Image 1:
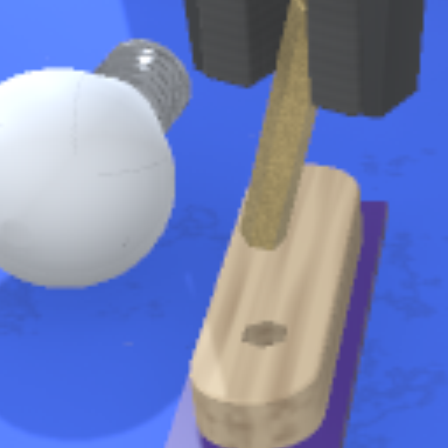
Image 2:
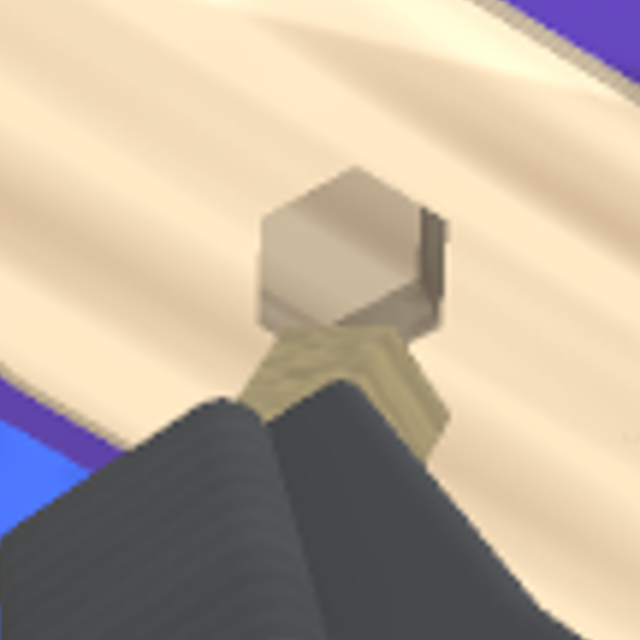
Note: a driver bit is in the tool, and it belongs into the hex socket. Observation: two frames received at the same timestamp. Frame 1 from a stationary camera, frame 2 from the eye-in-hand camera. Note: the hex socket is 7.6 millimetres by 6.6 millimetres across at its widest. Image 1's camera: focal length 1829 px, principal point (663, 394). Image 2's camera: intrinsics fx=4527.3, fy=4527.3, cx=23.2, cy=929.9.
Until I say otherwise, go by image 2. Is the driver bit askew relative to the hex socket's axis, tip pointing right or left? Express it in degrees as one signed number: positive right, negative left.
18
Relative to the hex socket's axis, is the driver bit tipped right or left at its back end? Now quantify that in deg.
Left, 18°
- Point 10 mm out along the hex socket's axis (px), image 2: (378, 335)
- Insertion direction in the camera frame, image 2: [-0.02, -0.35, 0.94]
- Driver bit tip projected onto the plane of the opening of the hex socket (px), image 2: (302, 285)
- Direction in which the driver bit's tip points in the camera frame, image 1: [-0.32, 0.65, 0.69]
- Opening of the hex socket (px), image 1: (265, 334)
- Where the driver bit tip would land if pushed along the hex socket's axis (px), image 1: (272, 338)
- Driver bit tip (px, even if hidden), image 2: (348, 409)
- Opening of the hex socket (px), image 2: (351, 272)
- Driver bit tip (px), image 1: (261, 236)
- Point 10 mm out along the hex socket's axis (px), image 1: (259, 279)
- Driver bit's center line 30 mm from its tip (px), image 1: (298, 83)
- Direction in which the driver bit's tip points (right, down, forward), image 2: [0.28, -0.46, 0.84]
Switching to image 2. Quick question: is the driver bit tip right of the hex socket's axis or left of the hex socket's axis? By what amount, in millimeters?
Left, 1.8 mm
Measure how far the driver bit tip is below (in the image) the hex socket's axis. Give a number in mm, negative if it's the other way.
0.5
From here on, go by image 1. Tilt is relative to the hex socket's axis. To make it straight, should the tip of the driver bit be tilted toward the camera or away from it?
The tip should be tilted 14° toward the camera.
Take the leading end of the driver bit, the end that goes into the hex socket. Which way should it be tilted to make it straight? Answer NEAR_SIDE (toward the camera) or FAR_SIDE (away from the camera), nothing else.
NEAR_SIDE
